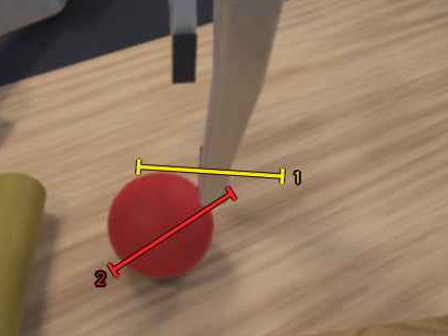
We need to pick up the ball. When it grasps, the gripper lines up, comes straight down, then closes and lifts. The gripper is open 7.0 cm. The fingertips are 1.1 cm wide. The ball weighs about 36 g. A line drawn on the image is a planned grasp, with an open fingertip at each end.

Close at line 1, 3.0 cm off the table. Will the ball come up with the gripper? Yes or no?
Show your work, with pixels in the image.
Open fingertips: [138, 166] and [282, 176]
Way in: clear.
Between the pads: nothing. They close 0.2 cm to the side of it.
Answer: No
